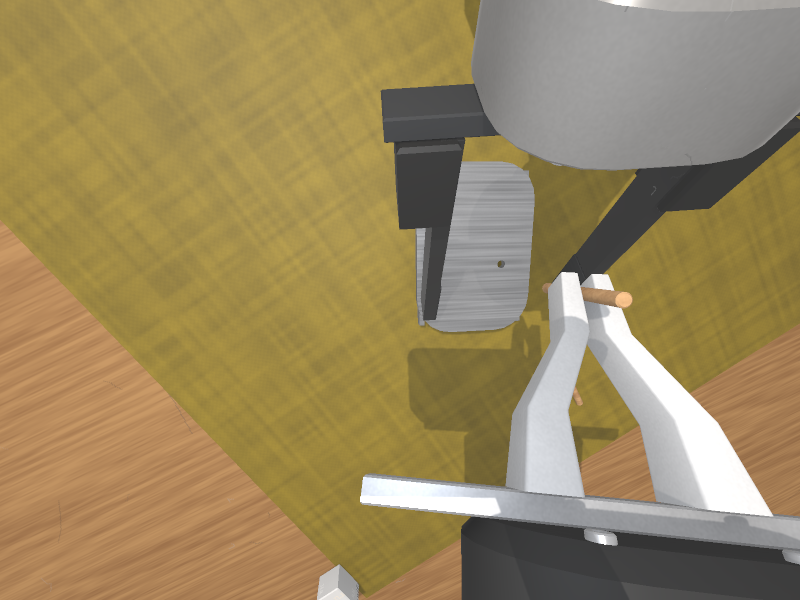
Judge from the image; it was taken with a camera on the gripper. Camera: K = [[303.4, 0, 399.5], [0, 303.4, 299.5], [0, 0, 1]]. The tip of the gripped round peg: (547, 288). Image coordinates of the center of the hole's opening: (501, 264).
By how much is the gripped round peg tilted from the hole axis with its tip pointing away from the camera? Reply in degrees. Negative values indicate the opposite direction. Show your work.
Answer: If it were straight, the gripped round peg would be seen about 33° from end-on
It's seen about 22° from end-on
Its back end leans 33 - 22 = 11° closer to the camera, so its tip points farther from the camera
=> +11

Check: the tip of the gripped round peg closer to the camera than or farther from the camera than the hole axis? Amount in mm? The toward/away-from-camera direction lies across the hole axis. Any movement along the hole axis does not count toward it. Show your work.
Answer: Tip at (547, 288), hole at (501, 264)
Gap along the axis ≈ 50.7 mm
Pushed straight in, it lands at (495, 273)
Its miss has a component of 2.5 px closer to the camera
Scale that way ≈ 1.65 px/mm
Offset = 2.5 / 1.65 = 1.5 mm
=> closer, 1.5 mm

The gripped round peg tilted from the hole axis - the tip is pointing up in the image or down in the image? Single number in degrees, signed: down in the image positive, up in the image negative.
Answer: +3

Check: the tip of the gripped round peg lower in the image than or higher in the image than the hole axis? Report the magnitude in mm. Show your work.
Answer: Tip at (547, 288), hole at (501, 264)
Gap along the axis ≈ 50.7 mm
Pushed straight in, it lands at (495, 273)
Its miss has a component of 10.2 px down in the image
Scale that way ≈ 1.78 px/mm
Offset = 10.2 / 1.78 = 5.7 mm
=> lower, 5.7 mm

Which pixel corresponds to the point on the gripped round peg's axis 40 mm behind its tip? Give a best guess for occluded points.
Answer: (605, 297)

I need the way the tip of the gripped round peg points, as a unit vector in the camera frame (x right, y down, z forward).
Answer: [0.07, -0.10, 0.99]

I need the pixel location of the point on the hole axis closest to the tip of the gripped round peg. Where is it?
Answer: (554, 275)

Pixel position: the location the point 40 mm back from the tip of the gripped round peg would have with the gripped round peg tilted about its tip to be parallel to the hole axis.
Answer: (629, 311)

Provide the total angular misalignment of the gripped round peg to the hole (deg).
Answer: 12°
